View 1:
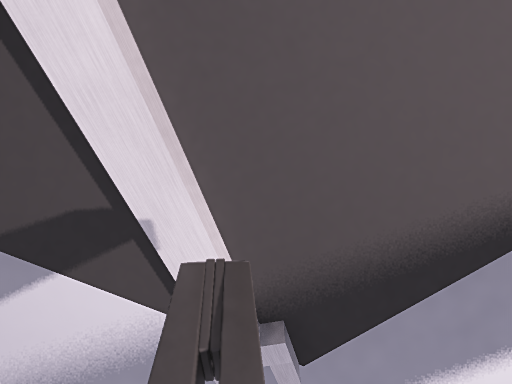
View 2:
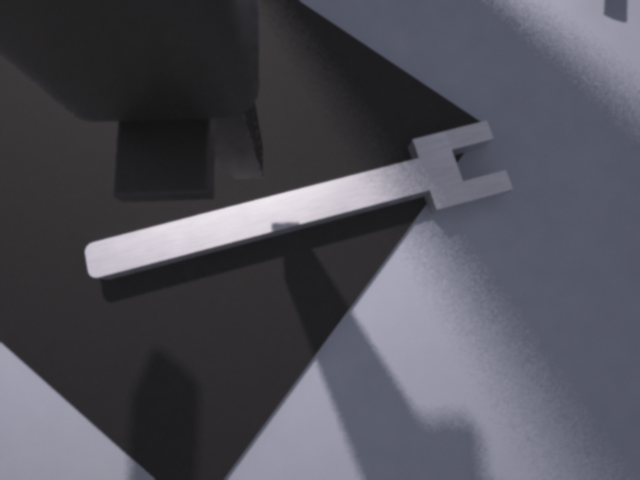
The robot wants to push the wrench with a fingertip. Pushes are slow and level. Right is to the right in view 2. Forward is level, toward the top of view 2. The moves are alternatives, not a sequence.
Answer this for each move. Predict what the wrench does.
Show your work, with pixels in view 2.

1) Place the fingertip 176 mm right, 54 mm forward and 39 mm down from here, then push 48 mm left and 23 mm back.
Center of mass: [318, 204]
Path: [517, 112] to [449, 143]
The line of the push goes through the center of mass.
That leaves almost no lever to turn it.
Answer: It slides along with almost no turn.

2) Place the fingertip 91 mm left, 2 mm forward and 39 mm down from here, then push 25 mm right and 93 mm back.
Center of mass: [318, 204]
Path: [121, 183] to [148, 327]
Looking along the push, its line passes 122 mm right of the center of mass.
Pushing on the right turns it counterclockwise.
Answer: It slides, and turns counterclockwise by about 20° (seen from above).

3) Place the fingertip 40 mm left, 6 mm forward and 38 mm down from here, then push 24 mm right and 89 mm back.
Center of mass: [318, 204]
Path: [199, 176] to [230, 313]
Looking along the push, its line passes 71 mm right of the center of mass.
Pushing on the right turns it counterclockwise.
Answer: It slides, and turns counterclockwise by about 30° (seen from above).

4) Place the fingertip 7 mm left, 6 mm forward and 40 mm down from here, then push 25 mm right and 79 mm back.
Center of mass: [318, 204]
Path: [249, 178] to [285, 298]
Looking along the push, its line passes 39 mm right of the center of mass.
Pushing on the right turns it counterclockwise.
Answer: It slides, and turns counterclockwise by about 30° (seen from above).

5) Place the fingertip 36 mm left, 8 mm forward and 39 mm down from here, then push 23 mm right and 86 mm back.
Center of mass: [318, 204]
Path: [205, 174] to [235, 305]
Looking along the push, its line passes 67 mm right of the center of mass.
Pushing on the right turns it counterclockwise.
Answer: It slides, and turns counterclockwise by about 30° (seen from above).

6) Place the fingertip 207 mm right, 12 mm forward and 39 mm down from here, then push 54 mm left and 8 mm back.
Center of mass: [318, 204]
Path: [569, 169] to [490, 180]
Looking along the push, its line passes 1 mm left of the center of mass.
That leaves almost no lever to turn it.
Answer: It slides along with almost no turn.
